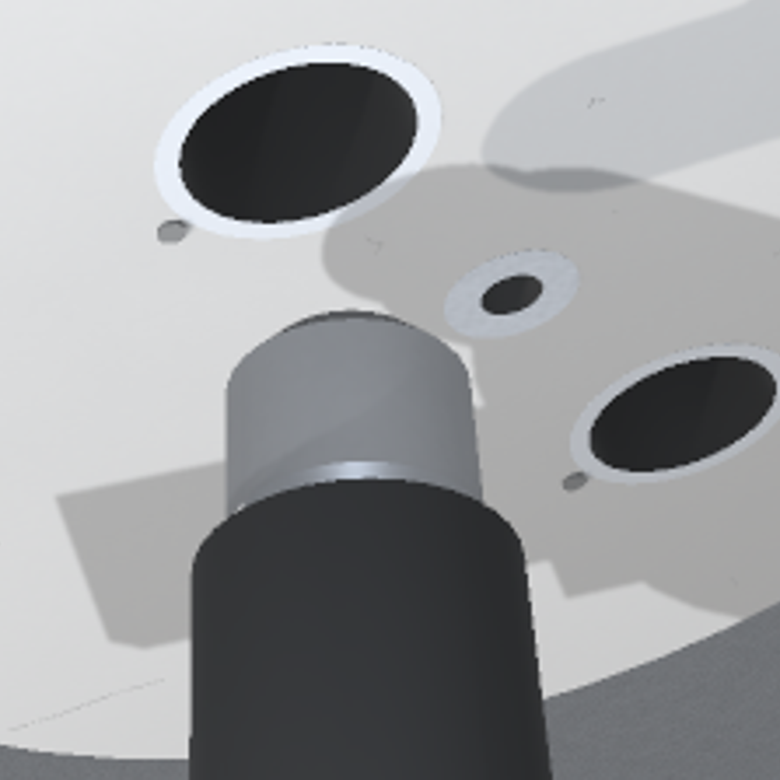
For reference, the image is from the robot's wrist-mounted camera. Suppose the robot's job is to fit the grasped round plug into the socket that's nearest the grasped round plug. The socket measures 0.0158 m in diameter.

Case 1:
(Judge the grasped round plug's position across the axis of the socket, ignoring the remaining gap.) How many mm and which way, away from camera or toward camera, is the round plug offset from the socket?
7.0 mm away from the camera.

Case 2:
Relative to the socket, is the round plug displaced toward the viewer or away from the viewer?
Away from the viewer

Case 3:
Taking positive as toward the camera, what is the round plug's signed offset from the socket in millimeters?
-7.0 mm

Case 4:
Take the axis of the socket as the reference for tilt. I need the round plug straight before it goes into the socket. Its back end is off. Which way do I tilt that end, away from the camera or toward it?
Away from the camera.

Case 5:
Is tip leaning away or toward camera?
away

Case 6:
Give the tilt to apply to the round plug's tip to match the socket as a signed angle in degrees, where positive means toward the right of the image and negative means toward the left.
-10°

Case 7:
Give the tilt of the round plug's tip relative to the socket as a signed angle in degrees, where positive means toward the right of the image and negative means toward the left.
+10°
